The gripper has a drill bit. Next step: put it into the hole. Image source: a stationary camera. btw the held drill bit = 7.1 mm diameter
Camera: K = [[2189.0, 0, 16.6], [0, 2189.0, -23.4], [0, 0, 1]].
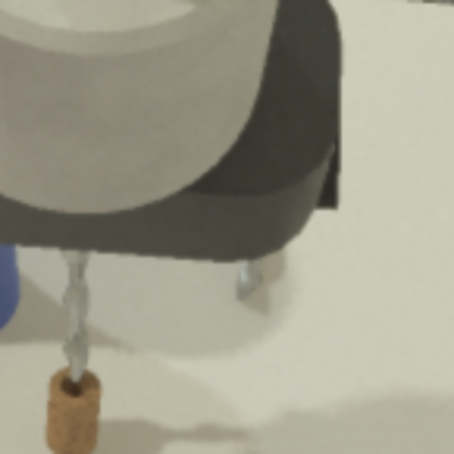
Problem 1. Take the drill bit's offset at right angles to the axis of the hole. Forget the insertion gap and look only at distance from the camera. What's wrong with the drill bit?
Too far from the camera.
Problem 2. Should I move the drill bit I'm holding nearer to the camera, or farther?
I should move it nearer.
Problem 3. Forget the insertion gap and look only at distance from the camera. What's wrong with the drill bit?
Too far from the camera.
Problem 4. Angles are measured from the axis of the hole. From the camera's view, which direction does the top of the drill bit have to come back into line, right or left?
Right
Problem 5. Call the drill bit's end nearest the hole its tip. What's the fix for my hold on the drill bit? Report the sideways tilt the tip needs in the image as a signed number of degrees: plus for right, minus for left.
-3.1°
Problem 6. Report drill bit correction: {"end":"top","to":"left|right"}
{"end":"top","to":"right"}
